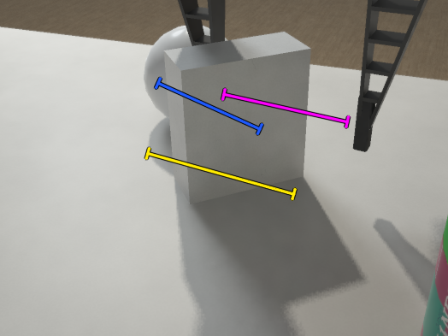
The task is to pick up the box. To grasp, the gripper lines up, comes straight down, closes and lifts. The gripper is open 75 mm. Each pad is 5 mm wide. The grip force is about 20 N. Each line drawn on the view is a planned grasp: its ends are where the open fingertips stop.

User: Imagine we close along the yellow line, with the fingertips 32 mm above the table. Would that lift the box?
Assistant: No
